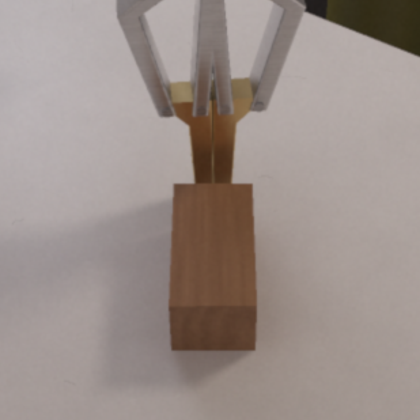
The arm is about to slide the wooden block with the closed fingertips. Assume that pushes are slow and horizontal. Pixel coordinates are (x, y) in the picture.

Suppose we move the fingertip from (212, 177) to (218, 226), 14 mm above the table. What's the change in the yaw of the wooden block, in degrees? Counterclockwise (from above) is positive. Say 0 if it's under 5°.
0
